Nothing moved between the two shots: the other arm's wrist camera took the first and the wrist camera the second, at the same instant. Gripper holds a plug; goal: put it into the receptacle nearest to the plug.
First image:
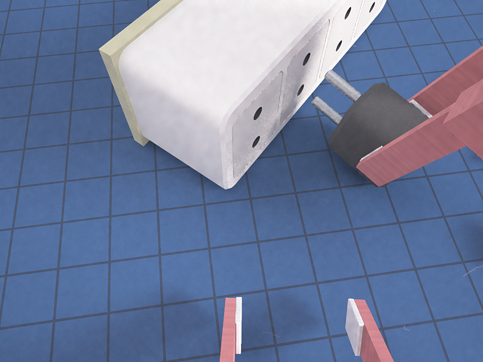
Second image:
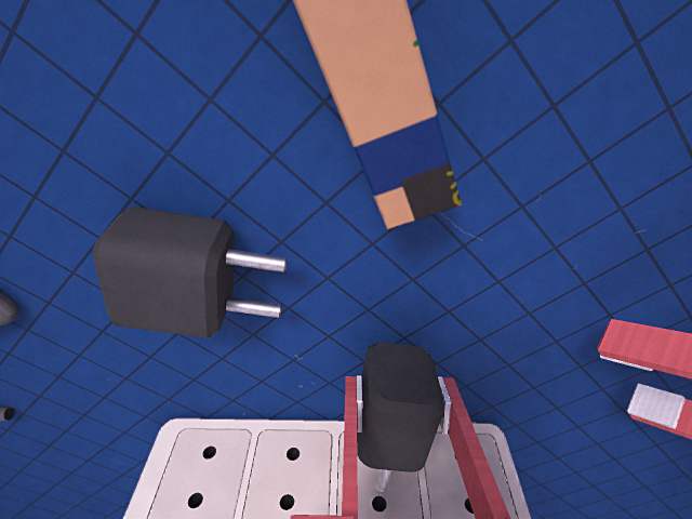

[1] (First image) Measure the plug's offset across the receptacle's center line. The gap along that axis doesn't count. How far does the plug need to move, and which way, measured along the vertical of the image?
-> 1.1 mm toward the top
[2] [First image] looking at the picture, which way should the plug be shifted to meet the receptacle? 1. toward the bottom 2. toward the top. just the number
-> 2
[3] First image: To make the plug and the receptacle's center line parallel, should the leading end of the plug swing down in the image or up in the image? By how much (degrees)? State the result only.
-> 12° down
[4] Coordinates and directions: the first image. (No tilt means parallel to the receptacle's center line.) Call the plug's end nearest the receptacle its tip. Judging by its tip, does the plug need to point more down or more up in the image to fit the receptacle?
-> down
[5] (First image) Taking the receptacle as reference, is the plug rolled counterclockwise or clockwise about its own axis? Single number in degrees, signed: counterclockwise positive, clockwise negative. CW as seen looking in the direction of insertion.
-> 0
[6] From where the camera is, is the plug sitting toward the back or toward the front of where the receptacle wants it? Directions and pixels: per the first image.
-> back
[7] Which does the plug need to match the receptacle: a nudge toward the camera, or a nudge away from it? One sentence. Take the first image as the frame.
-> It needs a nudge toward the camera.
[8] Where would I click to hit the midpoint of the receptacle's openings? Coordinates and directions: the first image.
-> [303, 75]
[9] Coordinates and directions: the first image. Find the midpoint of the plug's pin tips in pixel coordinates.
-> [320, 87]
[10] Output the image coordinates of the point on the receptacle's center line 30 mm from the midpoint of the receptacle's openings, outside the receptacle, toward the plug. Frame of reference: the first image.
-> [364, 106]
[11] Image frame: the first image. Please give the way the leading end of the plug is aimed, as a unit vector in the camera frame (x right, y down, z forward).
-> [-0.71, -0.67, 0.20]
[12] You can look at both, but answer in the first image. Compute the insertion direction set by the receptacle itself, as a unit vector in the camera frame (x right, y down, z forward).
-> [-0.81, -0.52, 0.28]
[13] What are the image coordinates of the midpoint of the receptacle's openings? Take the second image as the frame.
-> [378, 478]
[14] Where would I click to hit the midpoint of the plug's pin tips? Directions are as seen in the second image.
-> [379, 463]
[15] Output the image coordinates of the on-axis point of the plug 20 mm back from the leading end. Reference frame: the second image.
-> [388, 429]
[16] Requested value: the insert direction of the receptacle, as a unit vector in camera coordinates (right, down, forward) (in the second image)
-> [0.00, 0.80, 0.60]
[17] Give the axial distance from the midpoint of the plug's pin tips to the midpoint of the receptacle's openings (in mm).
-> 9.0
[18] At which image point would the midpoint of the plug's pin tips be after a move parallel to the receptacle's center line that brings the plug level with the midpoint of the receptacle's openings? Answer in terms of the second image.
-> [378, 474]
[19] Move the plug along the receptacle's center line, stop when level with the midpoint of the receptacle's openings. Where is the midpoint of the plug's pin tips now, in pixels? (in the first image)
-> [302, 77]
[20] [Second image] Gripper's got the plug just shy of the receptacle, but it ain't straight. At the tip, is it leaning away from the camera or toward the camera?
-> Toward
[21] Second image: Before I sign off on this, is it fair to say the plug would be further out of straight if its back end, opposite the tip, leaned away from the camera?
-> Yes
